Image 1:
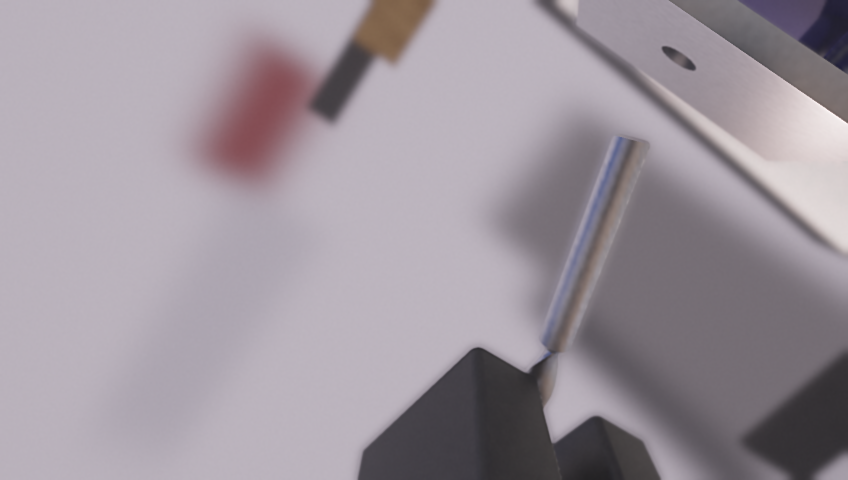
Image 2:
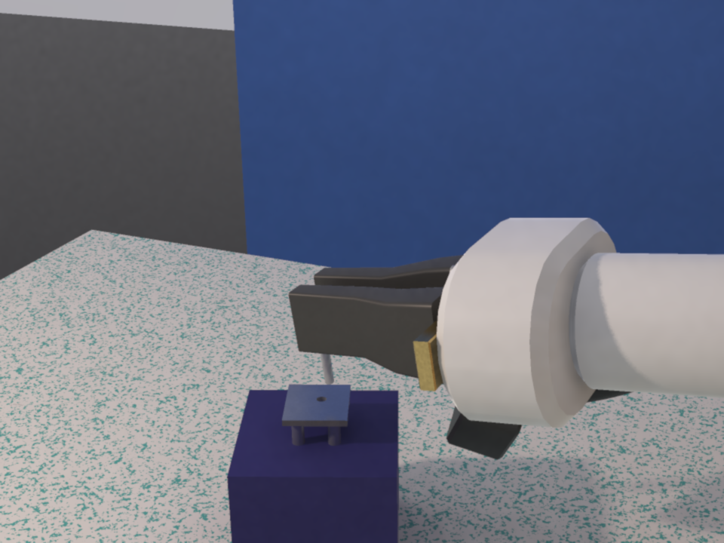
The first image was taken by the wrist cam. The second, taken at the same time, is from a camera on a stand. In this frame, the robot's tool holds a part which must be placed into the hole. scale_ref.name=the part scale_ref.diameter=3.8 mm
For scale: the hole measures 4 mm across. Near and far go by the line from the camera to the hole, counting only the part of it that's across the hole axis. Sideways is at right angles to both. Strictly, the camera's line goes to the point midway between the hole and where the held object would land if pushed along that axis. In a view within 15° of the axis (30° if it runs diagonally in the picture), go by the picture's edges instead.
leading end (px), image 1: (633, 136)
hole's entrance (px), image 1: (678, 58)
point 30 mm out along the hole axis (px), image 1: (490, 282)
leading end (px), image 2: (329, 381)
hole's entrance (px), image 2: (321, 399)
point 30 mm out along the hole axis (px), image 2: (319, 331)
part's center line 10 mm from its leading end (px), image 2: (326, 364)
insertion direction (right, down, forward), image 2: [0.02, 0.92, 0.39]
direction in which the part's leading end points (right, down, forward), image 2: [0.08, 0.72, 0.68]
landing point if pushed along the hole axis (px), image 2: (330, 400)
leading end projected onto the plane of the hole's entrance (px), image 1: (699, 59)
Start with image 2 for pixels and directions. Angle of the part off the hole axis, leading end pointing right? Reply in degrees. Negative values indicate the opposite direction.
+4.8
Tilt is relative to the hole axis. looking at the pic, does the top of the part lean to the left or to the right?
left
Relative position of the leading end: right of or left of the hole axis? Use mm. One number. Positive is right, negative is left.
+3.4
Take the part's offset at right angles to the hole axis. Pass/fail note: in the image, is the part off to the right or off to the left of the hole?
Off to the right
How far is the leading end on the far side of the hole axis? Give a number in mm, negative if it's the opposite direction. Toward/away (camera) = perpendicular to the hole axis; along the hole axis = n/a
-1.6
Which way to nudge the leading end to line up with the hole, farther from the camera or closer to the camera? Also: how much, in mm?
1.6 mm farther
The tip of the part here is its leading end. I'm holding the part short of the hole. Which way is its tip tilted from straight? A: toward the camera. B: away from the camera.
B
